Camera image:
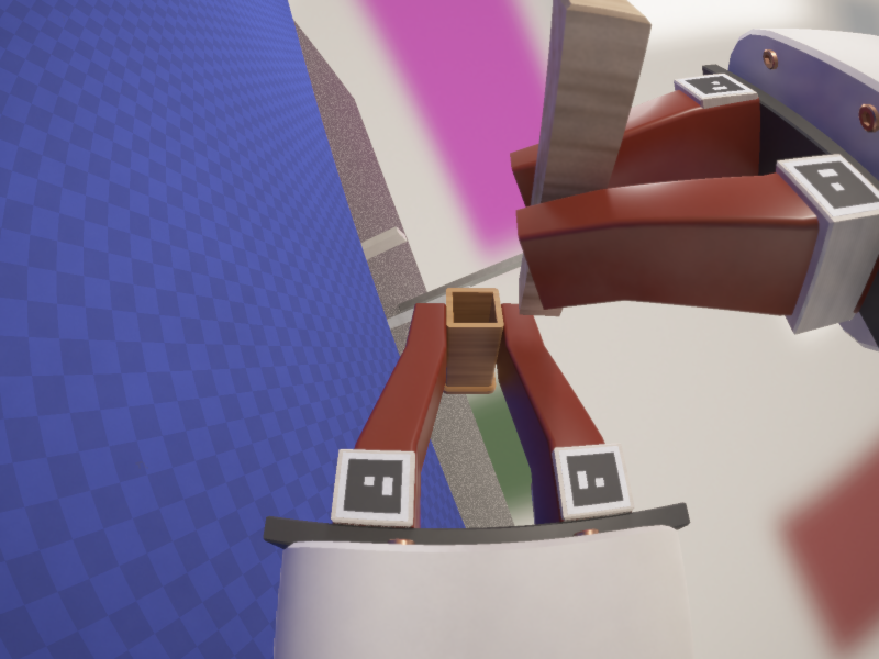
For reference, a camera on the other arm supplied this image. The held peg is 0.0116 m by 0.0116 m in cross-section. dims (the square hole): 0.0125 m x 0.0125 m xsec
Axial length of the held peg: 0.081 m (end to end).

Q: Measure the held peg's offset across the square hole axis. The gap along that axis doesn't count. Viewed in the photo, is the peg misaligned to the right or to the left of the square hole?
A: Right
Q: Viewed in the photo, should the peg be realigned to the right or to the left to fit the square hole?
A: Left
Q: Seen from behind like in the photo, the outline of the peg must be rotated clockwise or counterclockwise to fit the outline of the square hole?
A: counterclockwise
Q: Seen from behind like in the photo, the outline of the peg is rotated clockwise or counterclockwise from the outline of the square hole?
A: clockwise
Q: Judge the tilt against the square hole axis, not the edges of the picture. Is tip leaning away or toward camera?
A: away
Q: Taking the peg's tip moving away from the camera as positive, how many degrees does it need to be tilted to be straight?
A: -14.8°
